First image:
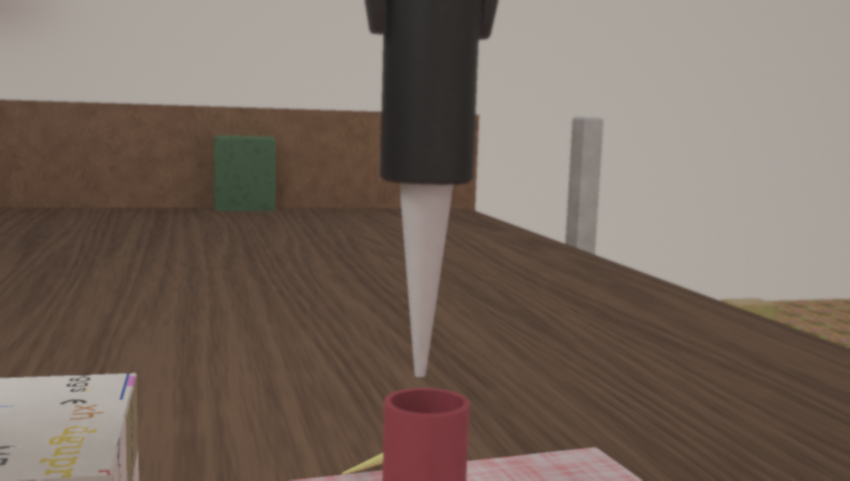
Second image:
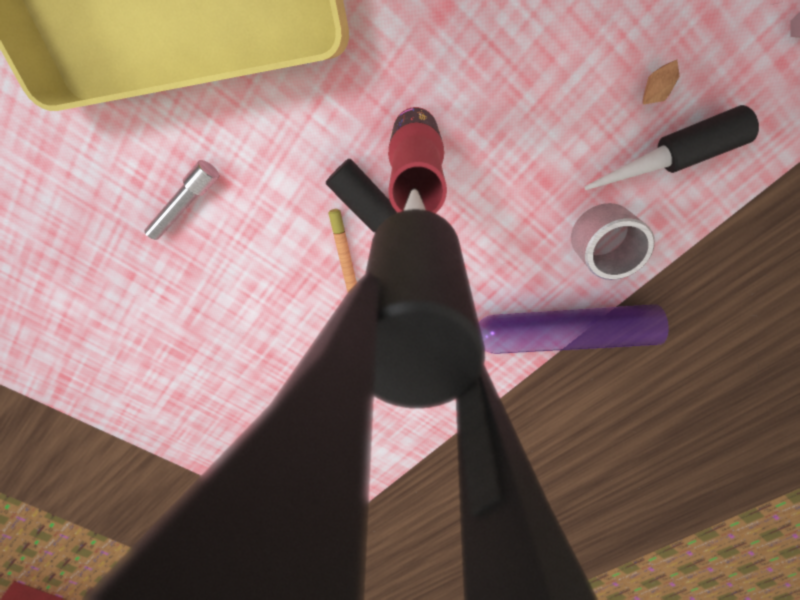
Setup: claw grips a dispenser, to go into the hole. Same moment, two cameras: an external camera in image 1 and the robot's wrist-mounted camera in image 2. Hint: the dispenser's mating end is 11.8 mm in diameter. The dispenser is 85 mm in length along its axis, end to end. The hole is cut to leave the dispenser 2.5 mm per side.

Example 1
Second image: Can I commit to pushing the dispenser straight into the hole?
Yes. It's lined up and straight, so guide it straight in.
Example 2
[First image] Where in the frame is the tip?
[420, 375]
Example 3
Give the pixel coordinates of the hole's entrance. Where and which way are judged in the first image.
[427, 401]
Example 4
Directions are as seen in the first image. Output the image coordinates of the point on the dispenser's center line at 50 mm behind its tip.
[427, 154]
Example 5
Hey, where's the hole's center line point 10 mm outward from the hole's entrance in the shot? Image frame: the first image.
[428, 359]
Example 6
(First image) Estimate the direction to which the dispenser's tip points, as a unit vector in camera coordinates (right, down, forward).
[-0.03, 0.99, 0.15]
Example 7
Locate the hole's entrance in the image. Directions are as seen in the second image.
[417, 191]
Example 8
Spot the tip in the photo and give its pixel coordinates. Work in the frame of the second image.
[414, 193]
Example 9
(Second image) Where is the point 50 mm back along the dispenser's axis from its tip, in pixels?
[415, 261]
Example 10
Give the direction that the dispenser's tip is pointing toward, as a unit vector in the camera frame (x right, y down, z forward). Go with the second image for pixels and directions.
[0.02, -0.51, 0.86]
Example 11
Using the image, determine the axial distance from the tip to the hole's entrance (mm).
6.1 mm
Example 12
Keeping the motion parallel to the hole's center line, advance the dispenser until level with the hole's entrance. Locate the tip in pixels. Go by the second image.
[414, 187]
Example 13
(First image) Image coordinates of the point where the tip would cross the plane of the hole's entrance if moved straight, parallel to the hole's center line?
[419, 401]
